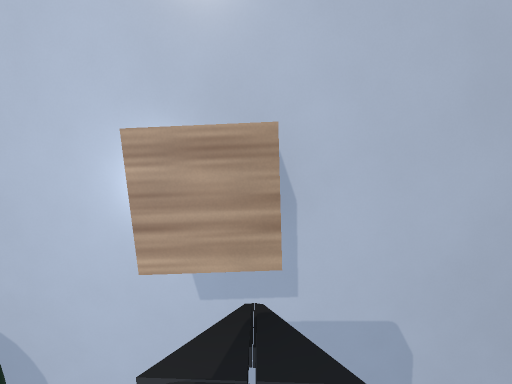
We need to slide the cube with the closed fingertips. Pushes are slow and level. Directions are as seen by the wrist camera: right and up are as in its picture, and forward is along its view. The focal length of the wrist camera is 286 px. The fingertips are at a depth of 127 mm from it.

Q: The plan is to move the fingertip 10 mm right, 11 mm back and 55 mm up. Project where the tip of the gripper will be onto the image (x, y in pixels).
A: [279, 187]

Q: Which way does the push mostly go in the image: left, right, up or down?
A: up

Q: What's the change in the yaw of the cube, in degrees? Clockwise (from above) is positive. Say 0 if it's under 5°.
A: -35

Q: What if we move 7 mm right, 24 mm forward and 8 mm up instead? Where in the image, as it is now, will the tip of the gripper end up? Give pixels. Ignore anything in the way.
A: [267, 277]

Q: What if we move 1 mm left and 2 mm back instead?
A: [252, 312]
